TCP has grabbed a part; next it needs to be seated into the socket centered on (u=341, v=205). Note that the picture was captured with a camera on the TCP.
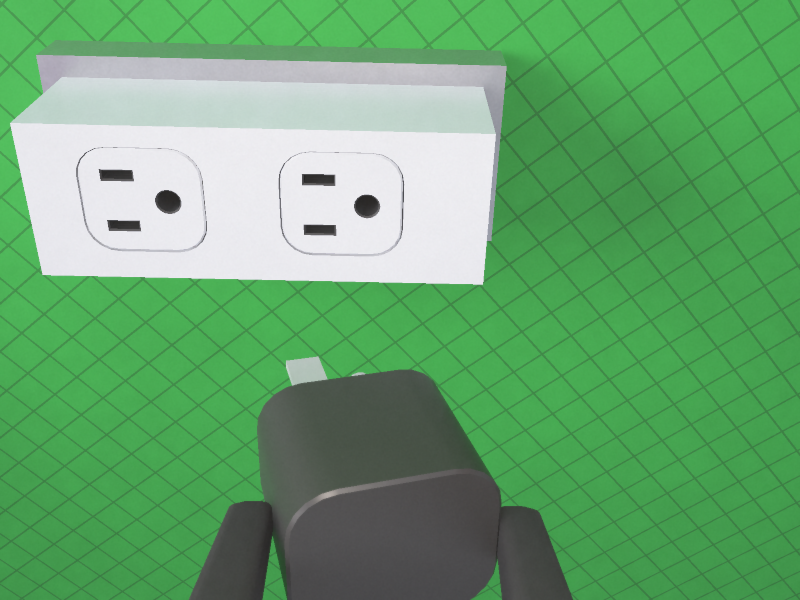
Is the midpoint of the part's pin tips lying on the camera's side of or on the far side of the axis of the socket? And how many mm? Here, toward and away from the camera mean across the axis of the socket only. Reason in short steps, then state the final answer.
Tip at [328, 385], socket at [341, 205]
Gap along the axis ≈ 44.9 mm
Pushed straight in, it lands at [342, 273]
Its miss has a component of 66.9 px away from the camera
Scale that way ≈ 3.76 px/mm
Offset = 66.9 / 3.76 = 17.8 mm
Final answer: far side, 17.8 mm

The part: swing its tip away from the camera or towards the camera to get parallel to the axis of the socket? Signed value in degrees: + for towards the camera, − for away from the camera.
7

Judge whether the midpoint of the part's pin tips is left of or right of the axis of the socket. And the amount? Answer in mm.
right, 2.1 mm
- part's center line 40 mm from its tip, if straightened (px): [310, 539]
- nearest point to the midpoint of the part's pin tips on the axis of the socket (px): [327, 308]
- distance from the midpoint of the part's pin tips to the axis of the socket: 17.9 mm
